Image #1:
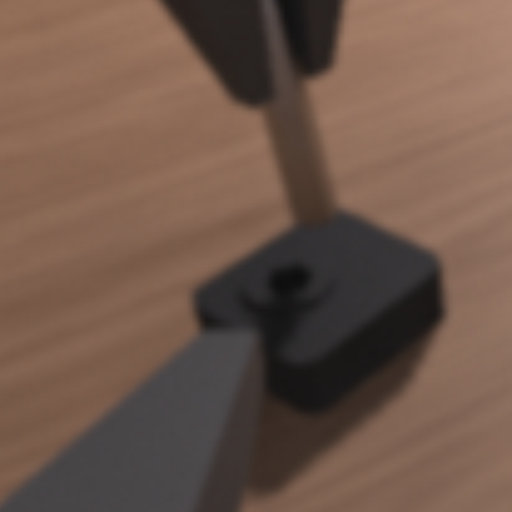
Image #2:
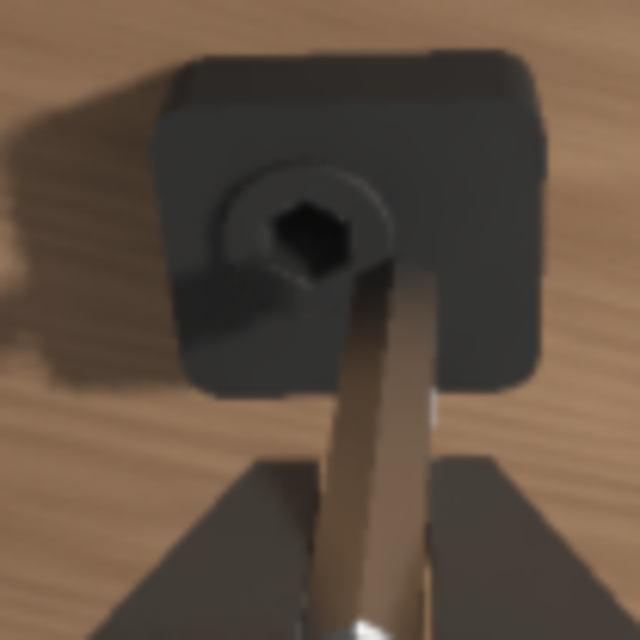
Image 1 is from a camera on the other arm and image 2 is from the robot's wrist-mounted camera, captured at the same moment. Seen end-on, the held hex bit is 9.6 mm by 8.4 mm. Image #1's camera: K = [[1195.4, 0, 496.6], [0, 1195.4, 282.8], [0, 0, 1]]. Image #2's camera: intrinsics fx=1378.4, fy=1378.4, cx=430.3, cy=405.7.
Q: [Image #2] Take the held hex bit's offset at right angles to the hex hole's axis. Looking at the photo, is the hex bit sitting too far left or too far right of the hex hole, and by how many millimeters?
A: Too far right, 9.7 mm
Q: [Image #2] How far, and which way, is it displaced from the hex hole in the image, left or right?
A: 9.7 mm right
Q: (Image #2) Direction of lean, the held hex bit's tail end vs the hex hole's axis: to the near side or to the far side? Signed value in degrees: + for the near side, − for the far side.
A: 3
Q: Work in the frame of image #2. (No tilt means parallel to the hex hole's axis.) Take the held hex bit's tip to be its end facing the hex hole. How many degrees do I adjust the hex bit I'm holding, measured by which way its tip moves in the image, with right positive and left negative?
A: -3°
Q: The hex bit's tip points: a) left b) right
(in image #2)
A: b
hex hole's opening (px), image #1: (288, 279)
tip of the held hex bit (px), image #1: (316, 216)
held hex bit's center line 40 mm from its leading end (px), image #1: (268, 39)
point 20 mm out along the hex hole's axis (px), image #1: (271, 198)
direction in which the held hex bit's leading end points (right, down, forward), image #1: [0.13, 0.78, 0.62]
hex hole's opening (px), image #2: (307, 244)
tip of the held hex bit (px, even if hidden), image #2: (396, 293)
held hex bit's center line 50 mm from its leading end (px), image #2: (365, 617)
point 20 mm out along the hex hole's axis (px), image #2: (296, 343)
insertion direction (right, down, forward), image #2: [-0.02, -0.58, 0.81]
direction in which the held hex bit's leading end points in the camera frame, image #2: [0.02, -0.54, 0.84]
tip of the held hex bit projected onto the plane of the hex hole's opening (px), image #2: (396, 244)
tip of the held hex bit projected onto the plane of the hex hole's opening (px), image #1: (323, 256)
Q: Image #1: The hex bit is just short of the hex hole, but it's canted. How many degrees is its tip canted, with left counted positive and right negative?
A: -4°
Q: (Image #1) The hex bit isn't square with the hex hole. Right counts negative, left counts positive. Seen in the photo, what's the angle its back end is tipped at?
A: 4°
